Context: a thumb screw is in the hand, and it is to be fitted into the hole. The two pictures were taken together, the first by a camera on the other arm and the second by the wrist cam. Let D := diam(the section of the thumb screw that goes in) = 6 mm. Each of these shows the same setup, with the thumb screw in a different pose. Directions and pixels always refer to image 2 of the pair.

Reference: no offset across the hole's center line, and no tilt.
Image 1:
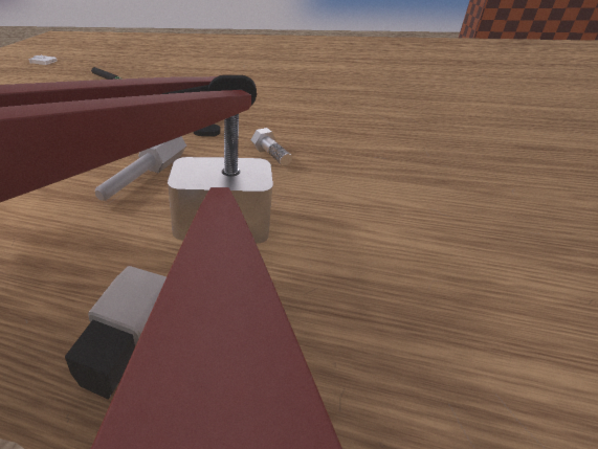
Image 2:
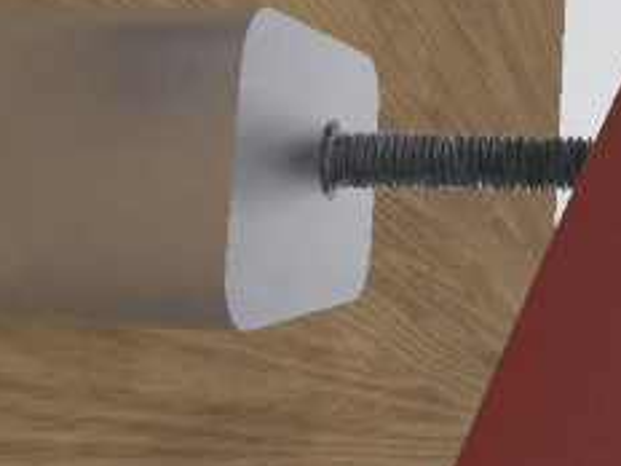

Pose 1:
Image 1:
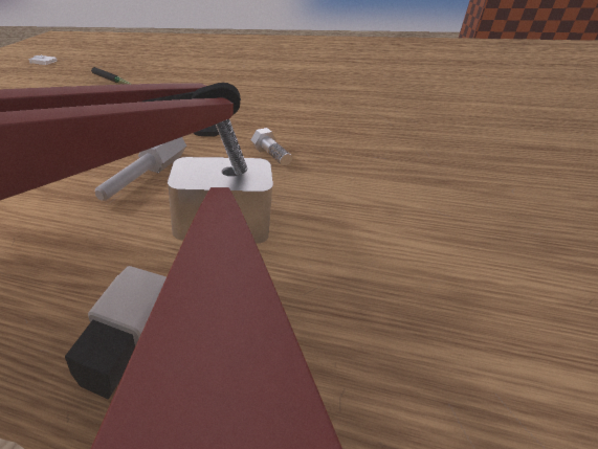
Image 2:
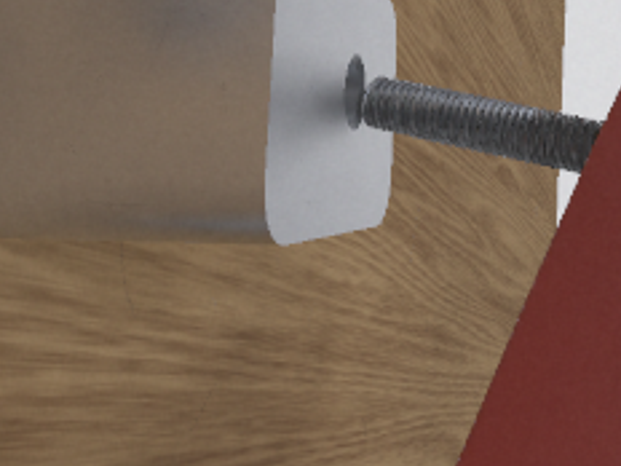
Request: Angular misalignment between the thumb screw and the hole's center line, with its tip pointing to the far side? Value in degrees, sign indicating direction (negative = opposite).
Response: 18
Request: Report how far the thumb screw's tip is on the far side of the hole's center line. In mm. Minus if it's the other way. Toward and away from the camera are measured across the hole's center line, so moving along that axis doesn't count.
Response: 4.4
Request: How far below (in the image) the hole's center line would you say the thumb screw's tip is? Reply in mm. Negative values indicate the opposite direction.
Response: 1.0
